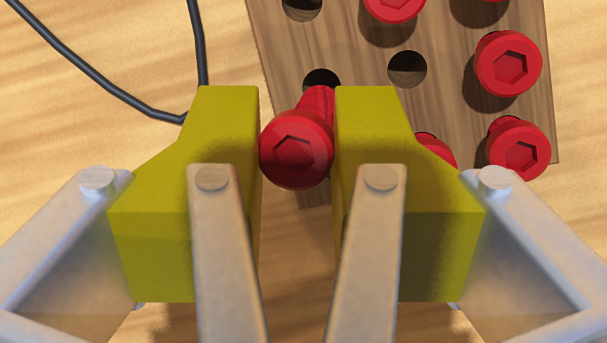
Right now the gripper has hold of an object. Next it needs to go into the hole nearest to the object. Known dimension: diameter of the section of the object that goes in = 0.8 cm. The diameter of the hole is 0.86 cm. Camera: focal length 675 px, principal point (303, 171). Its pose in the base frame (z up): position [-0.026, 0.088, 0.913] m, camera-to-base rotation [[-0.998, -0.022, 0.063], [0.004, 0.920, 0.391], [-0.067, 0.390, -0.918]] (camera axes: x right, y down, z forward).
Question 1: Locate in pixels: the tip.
(320, 103)
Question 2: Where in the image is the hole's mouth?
(321, 87)
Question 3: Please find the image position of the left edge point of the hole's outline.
(302, 84)
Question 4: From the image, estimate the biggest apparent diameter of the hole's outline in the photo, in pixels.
39
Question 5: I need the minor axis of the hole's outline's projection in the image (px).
37
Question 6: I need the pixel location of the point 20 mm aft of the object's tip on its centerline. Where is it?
(306, 130)
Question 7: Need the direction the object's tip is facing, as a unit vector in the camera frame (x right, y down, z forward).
[0.15, -0.34, 0.93]
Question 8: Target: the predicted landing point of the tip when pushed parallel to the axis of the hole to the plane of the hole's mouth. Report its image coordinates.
(322, 87)
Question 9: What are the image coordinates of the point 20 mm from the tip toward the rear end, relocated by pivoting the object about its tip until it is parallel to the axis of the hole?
(315, 136)
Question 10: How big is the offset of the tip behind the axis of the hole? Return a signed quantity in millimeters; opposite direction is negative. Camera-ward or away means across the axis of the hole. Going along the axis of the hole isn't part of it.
-0.1
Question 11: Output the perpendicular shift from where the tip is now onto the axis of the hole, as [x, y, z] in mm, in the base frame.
[0.2, 0.1, 0.0]
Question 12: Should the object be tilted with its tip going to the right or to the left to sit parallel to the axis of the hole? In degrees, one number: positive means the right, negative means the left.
-5
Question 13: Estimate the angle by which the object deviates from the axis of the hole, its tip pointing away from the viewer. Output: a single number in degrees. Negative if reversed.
+3
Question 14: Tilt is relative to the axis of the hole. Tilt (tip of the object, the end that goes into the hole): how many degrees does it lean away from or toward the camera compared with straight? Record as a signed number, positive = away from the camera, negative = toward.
3°
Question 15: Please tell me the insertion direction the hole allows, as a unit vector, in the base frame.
[0.00, 0.00, -1.00]
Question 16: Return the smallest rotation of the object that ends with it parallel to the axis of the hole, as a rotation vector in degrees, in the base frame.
[-3, -5, 0]
